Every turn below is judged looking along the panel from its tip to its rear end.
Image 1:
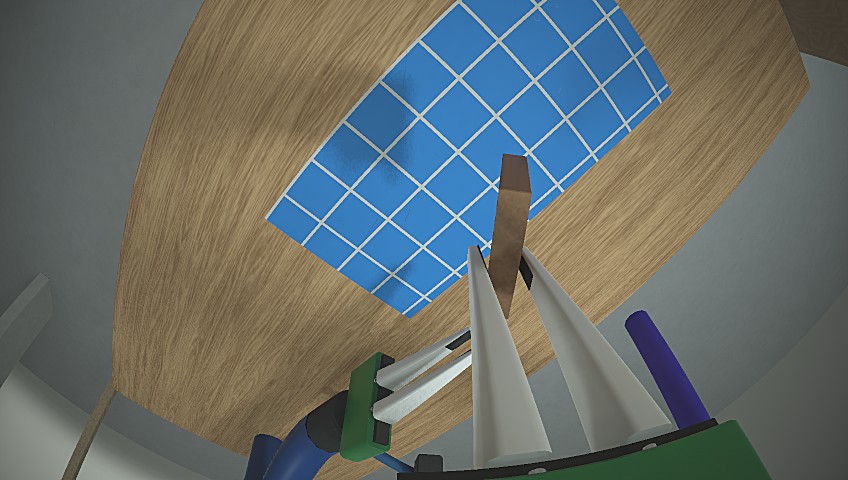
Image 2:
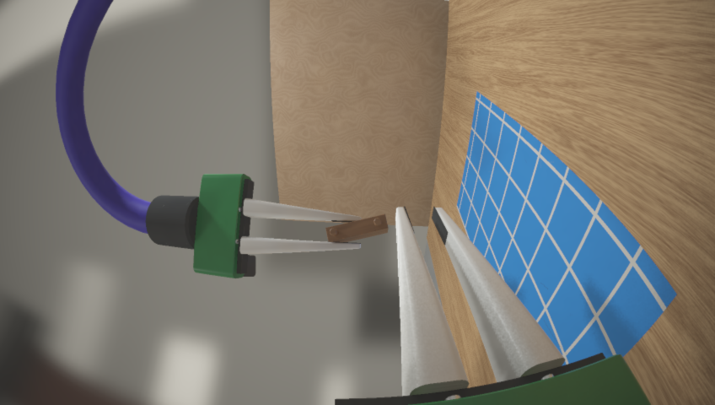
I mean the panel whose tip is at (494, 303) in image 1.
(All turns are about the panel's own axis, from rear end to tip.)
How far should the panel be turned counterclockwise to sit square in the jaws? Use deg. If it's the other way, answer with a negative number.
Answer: -15
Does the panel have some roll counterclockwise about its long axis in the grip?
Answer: Yes
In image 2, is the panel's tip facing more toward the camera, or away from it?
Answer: Toward
